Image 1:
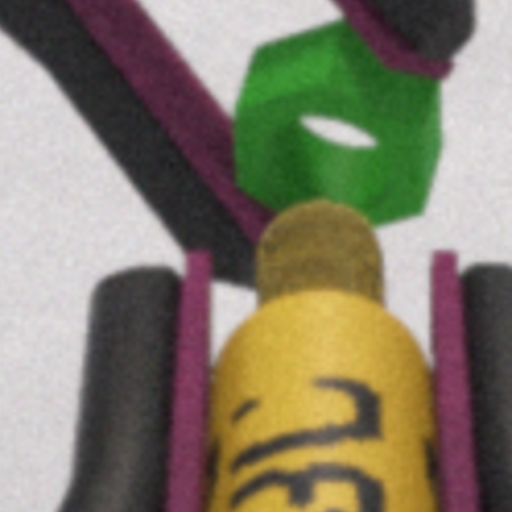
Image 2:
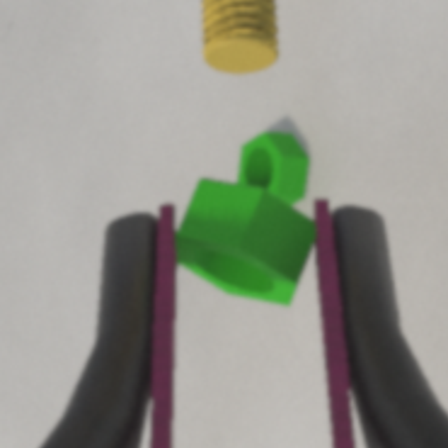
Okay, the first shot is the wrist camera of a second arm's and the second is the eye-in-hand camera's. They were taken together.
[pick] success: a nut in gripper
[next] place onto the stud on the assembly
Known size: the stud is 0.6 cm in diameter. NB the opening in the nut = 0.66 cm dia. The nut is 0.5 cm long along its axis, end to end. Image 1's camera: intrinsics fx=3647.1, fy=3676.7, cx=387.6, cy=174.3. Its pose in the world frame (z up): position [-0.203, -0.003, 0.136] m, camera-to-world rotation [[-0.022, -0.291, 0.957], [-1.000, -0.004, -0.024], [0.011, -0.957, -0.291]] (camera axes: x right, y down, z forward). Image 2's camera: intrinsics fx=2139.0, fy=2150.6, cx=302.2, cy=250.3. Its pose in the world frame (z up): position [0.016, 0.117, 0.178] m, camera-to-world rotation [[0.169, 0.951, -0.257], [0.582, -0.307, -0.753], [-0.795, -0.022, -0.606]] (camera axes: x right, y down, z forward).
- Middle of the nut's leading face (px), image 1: [327, 167]
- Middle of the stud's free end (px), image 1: [320, 256]
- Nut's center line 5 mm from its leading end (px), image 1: [349, 99]
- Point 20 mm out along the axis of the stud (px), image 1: [319, 77]
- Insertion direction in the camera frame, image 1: [0.02, 0.44, -0.90]
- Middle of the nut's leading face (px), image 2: [257, 211]
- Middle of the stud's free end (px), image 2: [241, 58]
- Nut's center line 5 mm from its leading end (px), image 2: [233, 270]
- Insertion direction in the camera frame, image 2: [-0.04, -0.94, 0.35]
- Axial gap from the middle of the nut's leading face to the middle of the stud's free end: 12.2 mm
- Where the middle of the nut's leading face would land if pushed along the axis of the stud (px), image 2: [252, 64]
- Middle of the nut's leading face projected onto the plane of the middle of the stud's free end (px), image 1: [328, 281]
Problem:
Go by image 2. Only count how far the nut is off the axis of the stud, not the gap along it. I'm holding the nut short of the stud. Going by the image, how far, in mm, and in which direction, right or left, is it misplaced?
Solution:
0.9 mm, right
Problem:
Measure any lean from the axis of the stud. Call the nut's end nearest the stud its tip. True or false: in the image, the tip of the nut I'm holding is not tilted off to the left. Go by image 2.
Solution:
True
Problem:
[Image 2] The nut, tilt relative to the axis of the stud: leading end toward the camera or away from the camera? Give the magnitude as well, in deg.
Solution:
0°
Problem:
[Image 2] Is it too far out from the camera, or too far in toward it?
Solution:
Too far out from the camera, 1.1 mm.
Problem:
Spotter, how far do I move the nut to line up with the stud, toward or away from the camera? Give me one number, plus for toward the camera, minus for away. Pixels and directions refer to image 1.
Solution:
+1.3 mm
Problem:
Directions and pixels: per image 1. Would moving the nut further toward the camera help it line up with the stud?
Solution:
Yes
